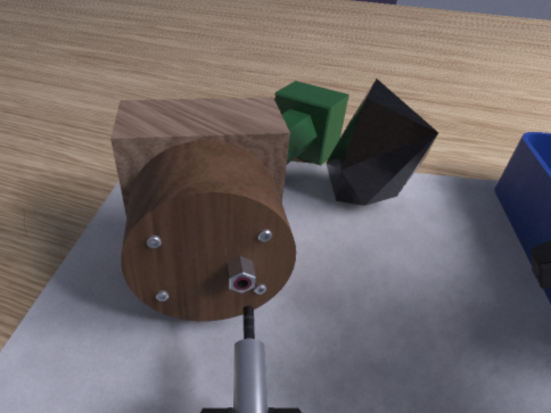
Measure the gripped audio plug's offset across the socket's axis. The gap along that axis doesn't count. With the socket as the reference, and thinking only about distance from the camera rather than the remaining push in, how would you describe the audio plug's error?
Further from the camera than the target

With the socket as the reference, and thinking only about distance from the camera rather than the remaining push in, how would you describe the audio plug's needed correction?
Closer to the camera

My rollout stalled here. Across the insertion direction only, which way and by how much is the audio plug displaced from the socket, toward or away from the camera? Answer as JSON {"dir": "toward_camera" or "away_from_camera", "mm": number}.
{"dir": "away_from_camera", "mm": 5.5}

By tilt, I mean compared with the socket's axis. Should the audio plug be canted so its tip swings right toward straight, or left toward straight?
Left

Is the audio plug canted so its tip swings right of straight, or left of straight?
Right

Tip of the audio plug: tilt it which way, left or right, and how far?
7° to the left

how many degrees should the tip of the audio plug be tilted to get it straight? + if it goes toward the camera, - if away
-6°
